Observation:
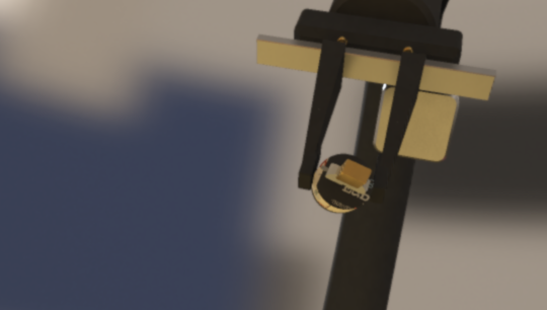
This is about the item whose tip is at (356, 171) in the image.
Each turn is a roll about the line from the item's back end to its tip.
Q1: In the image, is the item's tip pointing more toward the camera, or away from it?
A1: Toward
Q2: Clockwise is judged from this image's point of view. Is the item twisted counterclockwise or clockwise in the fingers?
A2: Clockwise
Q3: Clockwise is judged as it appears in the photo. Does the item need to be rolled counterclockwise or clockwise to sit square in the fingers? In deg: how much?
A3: Counterclockwise, 13 degrees
